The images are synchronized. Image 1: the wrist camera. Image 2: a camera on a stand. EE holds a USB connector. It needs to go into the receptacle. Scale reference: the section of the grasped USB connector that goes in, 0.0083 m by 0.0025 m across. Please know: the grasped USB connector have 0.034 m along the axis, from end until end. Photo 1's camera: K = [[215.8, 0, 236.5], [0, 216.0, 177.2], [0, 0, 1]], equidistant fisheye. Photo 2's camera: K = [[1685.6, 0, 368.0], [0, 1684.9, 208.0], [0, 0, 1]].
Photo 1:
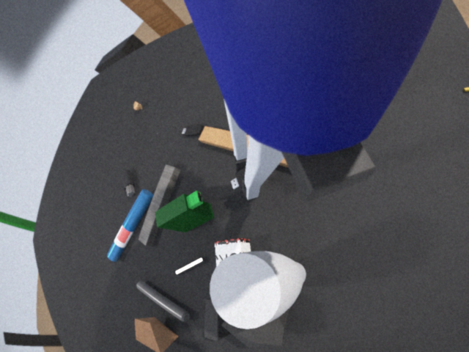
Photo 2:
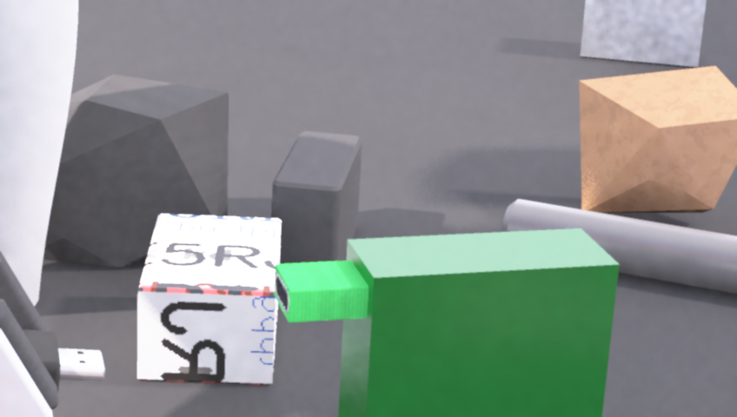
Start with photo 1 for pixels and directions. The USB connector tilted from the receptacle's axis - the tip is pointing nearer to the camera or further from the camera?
further

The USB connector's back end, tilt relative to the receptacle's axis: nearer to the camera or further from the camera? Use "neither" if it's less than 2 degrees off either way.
nearer

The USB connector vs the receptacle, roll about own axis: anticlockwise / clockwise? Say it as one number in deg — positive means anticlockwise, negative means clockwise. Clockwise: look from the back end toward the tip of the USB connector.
2

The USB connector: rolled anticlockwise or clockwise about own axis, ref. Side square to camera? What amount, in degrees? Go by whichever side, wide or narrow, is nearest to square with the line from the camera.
Can't tell exactly from this view: somewhere between 39 degrees clockwise and 9 degrees anticlockwise. I'd look again from closer, or from another side.

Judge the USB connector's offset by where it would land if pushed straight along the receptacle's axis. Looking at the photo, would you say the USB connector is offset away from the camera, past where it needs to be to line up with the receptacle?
Yes

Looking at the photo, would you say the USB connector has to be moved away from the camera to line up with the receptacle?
No
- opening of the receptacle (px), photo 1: (199, 196)
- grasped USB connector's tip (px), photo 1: (232, 185)
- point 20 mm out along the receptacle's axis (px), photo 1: (217, 186)
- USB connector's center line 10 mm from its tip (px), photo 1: (241, 179)
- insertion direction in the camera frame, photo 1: [-0.82, 0.48, 0.32]
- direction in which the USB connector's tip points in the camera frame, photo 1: [-0.77, 0.48, 0.43]
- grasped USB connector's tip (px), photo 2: (102, 366)
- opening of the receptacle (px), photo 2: (282, 293)
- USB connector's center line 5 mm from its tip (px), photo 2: (69, 364)
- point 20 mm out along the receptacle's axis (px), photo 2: (155, 300)
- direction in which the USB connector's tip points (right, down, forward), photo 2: [0.96, 0.08, 0.26]
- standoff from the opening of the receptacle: 28 mm
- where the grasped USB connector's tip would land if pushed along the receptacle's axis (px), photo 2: (279, 354)
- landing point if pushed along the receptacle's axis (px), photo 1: (207, 199)
